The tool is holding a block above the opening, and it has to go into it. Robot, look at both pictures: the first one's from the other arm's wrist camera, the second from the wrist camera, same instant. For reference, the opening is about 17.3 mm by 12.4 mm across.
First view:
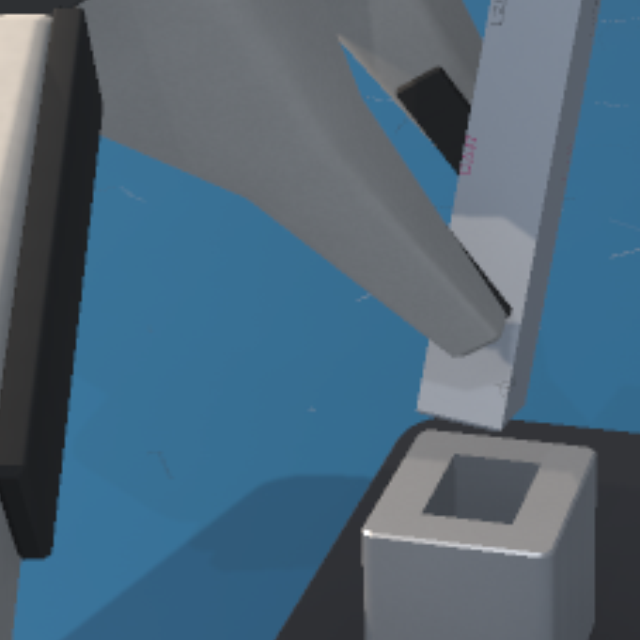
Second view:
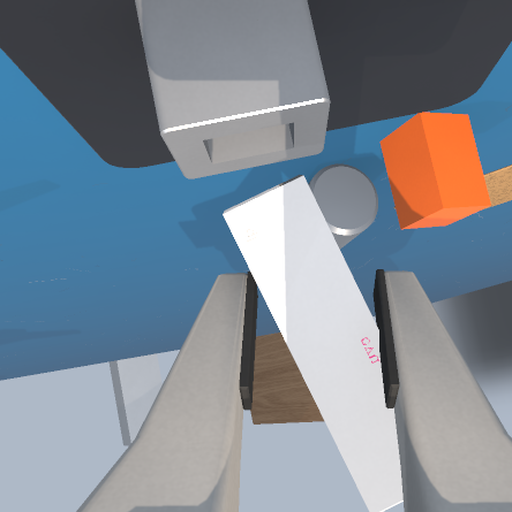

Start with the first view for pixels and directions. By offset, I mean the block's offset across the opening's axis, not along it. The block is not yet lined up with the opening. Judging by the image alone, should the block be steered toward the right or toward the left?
Toward the right

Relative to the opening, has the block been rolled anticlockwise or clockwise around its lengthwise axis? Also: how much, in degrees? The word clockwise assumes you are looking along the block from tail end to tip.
1° anticlockwise

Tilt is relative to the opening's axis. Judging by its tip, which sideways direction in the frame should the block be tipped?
Right

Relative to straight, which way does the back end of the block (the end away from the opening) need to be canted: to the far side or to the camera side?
Camera side

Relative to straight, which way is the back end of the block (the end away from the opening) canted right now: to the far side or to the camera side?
Far side

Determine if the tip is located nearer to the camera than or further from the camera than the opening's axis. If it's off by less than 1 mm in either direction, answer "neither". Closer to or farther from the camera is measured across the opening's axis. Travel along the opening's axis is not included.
neither

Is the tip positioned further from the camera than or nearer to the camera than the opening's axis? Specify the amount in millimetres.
0.5 mm further

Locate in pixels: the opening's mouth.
(482, 488)

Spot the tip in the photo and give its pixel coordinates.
(471, 410)

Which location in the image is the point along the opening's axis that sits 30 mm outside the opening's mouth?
(480, 283)

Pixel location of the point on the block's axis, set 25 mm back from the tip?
(504, 228)

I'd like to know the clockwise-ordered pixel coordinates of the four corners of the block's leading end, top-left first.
(420, 413), (446, 390), (519, 407), (497, 431)

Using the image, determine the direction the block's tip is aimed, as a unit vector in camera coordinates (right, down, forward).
[-0.18, 0.98, 0.13]

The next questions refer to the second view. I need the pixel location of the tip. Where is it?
(262, 197)

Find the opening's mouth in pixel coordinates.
(250, 144)

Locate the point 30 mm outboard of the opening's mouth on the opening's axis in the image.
(282, 292)

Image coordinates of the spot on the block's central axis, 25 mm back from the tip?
(319, 314)

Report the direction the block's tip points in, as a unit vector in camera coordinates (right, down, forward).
[-0.44, -0.90, -0.04]

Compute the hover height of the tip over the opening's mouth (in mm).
11.4

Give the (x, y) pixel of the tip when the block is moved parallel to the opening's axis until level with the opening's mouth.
(250, 141)

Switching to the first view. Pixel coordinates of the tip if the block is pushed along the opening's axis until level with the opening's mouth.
(472, 486)
